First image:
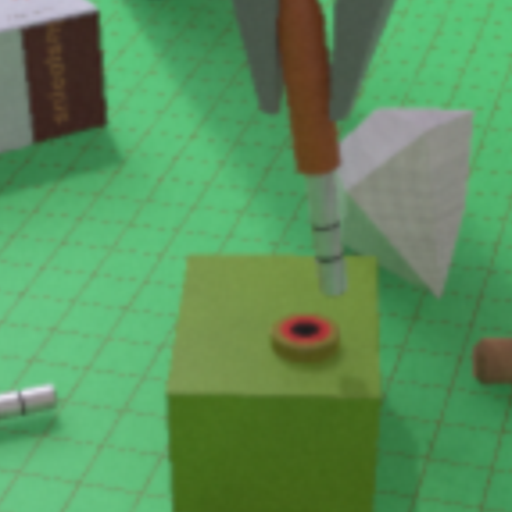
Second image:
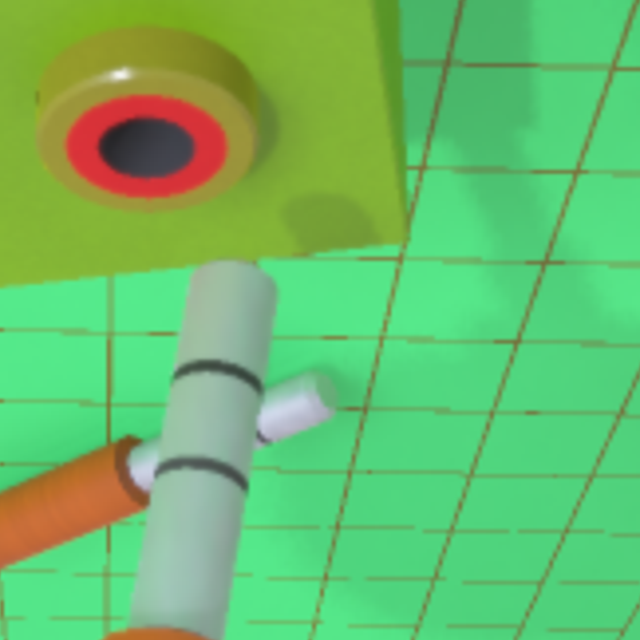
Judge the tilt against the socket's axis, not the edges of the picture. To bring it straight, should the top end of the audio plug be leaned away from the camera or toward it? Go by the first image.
Lean it 2 degrees toward the camera.
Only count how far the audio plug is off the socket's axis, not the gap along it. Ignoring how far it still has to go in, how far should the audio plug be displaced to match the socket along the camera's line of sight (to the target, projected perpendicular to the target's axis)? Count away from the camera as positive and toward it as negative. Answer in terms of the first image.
+1.4 mm
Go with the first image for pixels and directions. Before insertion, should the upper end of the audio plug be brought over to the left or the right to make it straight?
right
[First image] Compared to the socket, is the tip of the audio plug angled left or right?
Right.
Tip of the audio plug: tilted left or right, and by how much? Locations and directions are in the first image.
Right by 8°
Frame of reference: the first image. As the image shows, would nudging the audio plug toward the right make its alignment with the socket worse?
Yes
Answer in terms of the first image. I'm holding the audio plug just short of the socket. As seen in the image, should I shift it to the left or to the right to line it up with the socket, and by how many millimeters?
To the left, 6.2 mm
